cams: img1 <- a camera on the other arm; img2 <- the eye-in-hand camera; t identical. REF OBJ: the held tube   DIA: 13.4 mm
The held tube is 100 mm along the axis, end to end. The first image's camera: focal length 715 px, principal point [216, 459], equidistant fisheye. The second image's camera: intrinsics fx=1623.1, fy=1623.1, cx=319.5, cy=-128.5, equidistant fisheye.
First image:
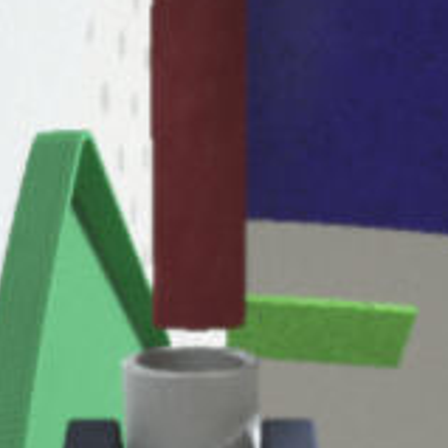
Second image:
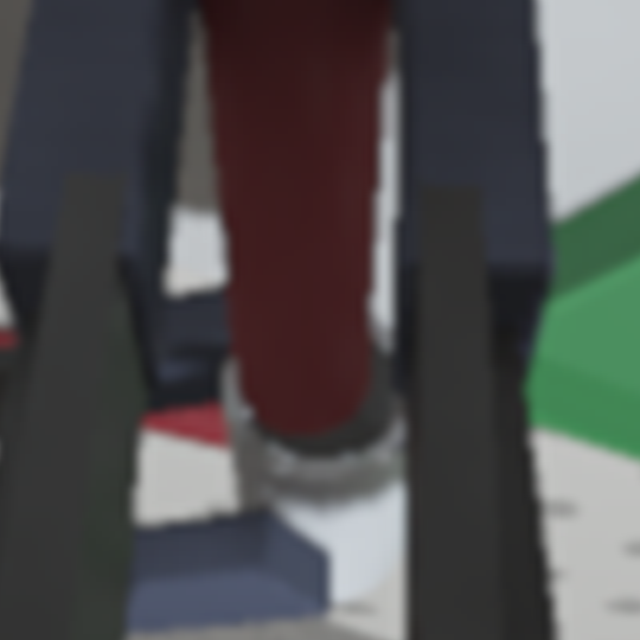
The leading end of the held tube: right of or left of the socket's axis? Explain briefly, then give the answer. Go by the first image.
Leading end at [199, 323], socket at [191, 358]
Gap along the axis ≈ 5.6 mm
Pushed straight in, it lands at [199, 361]
Its miss has a component of 8.0 px right
Scale that way ≈ 6.8 px/mm
Offset = 8.0 / 6.8 = 1.2 mm
Answer: Right
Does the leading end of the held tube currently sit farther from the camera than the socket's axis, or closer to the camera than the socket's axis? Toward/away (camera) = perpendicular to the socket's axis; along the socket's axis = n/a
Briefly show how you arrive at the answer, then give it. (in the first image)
The first image: leading end at [199, 323], socket at [191, 358]
The second image: leading end at [302, 374], socket at [323, 387]
Let g be the gap along the axis, d the offset away from the first image's camera, and s the offset to the right in the first image
s ≈ 1.2 mm
In the first image it looks 5.0 mm out along the axis: 0.98 g + 0.22 d = 5.0
In the second image it looks -2.1 mm across the axis (right is positive): 1.0 d + 0.01 s = -2.1
Solving: g = 5.6 mm, d = -2.1 mm
Answer: Closer
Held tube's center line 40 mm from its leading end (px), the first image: [198, 46]
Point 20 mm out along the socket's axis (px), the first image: [190, 223]
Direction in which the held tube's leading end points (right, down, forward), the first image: [0.00, 0.94, 0.35]
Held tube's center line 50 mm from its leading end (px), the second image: [297, 78]
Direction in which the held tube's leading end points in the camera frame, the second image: [0.00, 0.68, 0.73]
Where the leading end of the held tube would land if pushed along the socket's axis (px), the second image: [302, 397]
